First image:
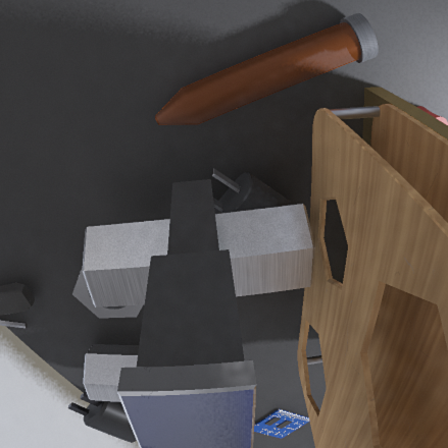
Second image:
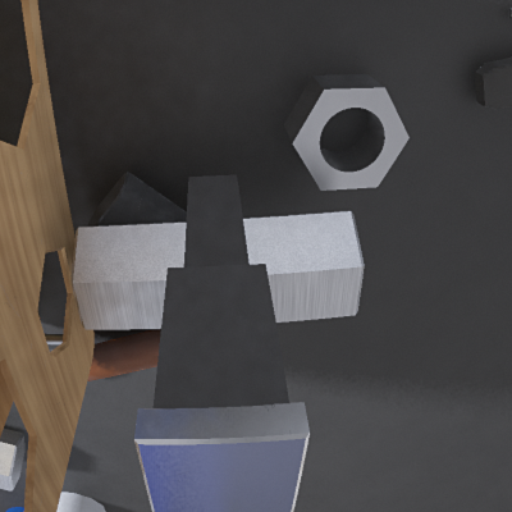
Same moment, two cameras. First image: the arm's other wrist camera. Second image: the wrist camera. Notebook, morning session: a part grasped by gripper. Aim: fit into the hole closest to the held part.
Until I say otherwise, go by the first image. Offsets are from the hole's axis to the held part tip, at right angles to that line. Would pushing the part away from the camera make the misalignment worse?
Yes

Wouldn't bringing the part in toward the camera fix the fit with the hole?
Yes

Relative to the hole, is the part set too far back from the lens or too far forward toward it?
Too far back from the lens, 9.6 mm.

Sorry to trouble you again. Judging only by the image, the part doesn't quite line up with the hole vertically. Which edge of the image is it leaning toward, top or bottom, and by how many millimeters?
Top, 0.8 mm
